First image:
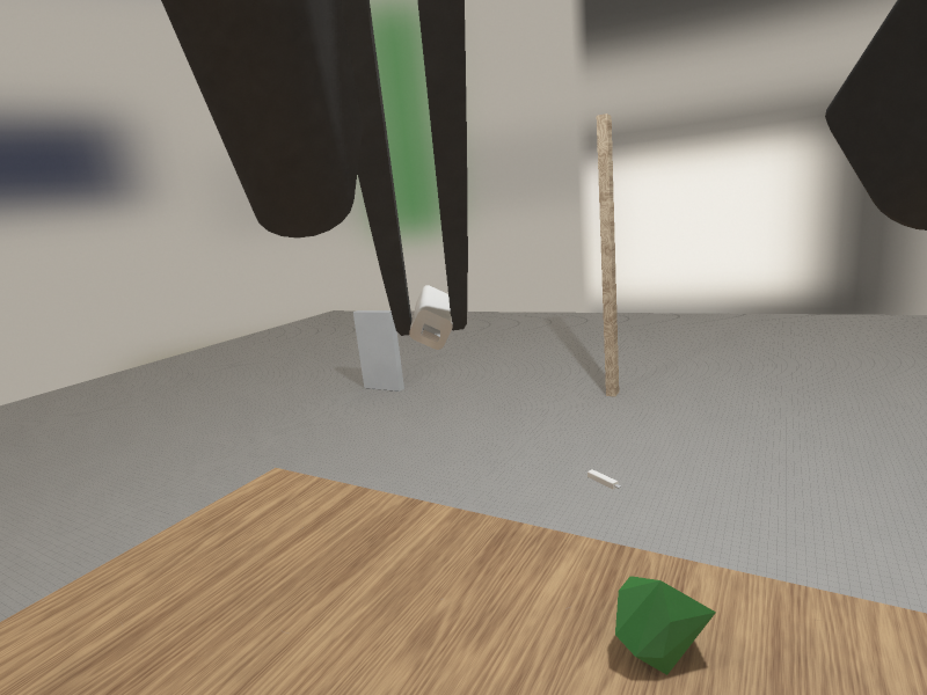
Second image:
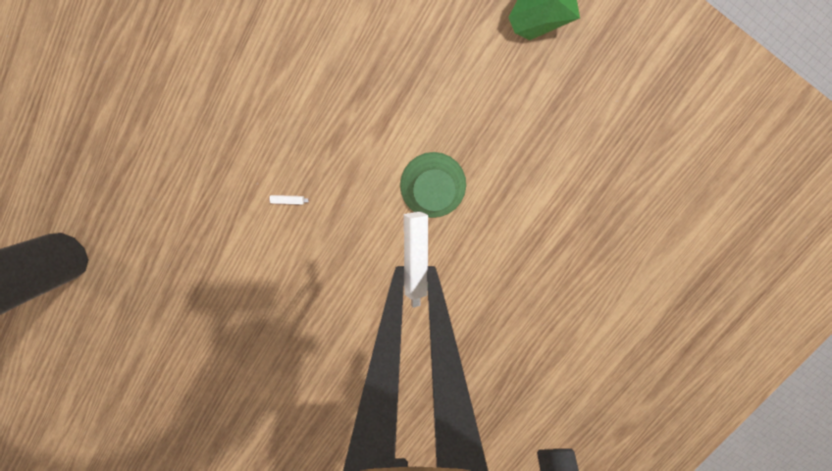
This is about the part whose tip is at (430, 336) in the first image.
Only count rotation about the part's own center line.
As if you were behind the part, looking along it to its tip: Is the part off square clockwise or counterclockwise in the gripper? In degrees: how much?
counterclockwise, 31.1°
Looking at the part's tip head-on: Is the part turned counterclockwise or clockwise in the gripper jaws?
clockwise
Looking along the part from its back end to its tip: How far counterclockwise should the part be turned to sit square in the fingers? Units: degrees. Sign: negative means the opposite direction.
-31.1
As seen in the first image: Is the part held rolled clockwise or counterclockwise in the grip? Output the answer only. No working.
clockwise
